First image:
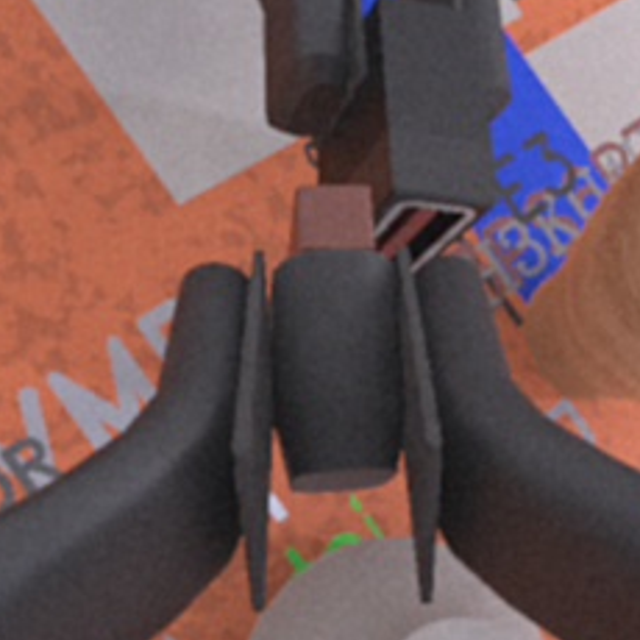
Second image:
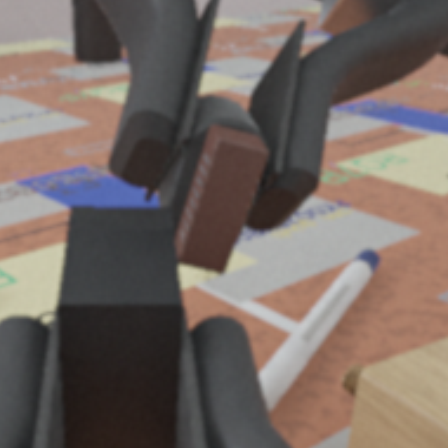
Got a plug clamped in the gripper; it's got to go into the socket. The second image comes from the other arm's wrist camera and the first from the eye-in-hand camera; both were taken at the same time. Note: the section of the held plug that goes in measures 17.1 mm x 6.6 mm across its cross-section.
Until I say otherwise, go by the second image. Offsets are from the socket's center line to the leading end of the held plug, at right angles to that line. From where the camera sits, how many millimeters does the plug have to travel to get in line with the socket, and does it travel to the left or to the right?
14 mm, to the left
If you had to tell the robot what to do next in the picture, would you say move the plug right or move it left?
I'd say move it left.
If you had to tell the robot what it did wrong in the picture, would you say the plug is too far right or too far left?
I'd say it's too far right.
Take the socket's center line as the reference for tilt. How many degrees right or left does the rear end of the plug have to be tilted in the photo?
2° right.
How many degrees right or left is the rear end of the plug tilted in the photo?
2° left.
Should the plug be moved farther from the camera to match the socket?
Yes
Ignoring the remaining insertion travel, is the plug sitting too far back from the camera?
No.
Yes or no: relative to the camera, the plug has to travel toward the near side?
No
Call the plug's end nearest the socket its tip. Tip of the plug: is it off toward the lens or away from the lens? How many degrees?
Toward the lens, 2°
